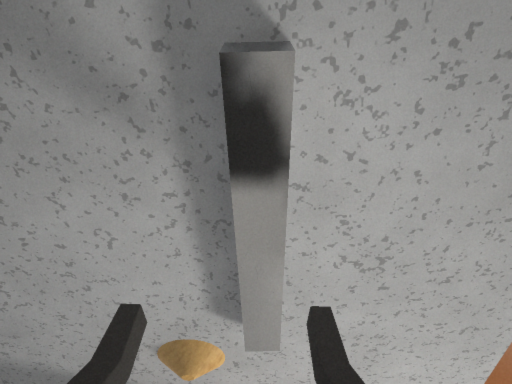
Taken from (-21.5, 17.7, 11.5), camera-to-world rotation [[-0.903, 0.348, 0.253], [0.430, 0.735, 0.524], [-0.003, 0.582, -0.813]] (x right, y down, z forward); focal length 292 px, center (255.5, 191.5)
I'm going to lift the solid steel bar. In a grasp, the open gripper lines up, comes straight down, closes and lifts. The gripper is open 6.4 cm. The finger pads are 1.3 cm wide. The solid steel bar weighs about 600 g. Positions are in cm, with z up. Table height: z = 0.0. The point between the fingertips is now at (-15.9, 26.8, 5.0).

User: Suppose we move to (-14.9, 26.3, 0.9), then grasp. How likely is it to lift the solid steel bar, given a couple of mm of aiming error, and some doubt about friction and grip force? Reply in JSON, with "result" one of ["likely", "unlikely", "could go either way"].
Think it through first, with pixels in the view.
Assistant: Open fingertips: (147, 239) and (274, 241)
Their height above the table: 0.9 cm
Way in: a finger hits the solid steel bar at (276, 244).
Answer: {"result": "unlikely"}

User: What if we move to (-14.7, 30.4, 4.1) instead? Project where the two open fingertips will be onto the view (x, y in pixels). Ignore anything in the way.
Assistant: (176, 339) and (306, 341)

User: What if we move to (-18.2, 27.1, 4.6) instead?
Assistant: (201, 294) and (366, 296)

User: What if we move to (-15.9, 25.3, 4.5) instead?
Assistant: (124, 281) and (293, 284)
